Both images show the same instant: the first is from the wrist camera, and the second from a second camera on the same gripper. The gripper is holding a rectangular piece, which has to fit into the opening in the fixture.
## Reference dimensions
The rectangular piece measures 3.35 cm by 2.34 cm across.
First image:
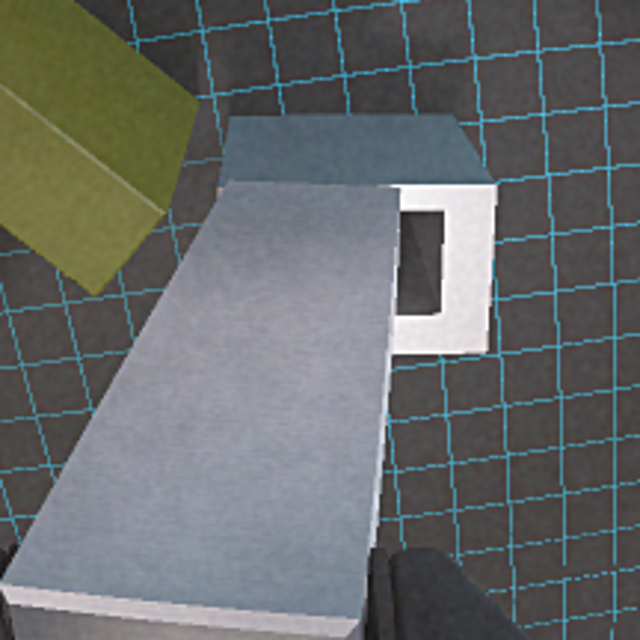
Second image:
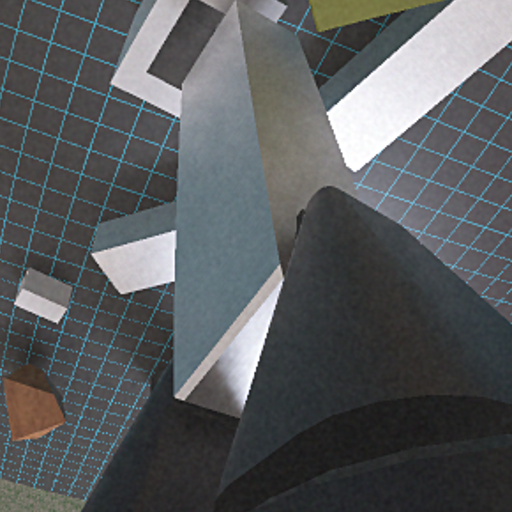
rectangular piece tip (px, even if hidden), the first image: (314, 239)
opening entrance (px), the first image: (363, 264)
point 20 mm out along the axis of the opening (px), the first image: (370, 301)
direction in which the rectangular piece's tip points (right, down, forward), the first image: [0.13, -0.41, 0.90]
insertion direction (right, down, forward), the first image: [0.00, -0.41, 0.91]
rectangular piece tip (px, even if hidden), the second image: (238, 58)
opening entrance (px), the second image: (198, 51)
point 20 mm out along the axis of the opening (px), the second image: (193, 80)
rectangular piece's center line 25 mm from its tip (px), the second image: (243, 89)
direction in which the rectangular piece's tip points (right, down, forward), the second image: [-0.17, -0.47, 0.86]
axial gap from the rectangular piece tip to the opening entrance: 12.5 mm
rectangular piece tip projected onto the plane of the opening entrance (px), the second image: (239, 40)
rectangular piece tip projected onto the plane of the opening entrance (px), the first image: (312, 218)
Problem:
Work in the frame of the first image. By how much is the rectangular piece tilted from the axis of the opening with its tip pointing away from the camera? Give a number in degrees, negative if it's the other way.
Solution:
+1
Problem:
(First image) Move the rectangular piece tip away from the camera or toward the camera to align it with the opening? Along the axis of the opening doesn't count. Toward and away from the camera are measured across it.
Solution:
away
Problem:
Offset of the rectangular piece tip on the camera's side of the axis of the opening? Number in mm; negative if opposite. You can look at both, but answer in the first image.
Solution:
+11.7
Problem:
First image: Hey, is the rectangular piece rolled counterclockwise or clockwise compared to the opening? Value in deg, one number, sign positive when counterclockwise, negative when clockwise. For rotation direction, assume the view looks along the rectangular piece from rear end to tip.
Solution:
-1
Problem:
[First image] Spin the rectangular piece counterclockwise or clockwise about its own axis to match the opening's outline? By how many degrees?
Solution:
counterclockwise, 1 degree
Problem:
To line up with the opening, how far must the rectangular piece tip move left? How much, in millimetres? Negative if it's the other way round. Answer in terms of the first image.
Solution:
-9.3
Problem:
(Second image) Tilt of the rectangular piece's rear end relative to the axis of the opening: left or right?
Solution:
right
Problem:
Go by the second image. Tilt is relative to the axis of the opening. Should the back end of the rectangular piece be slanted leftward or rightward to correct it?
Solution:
It should be slanted leftward.
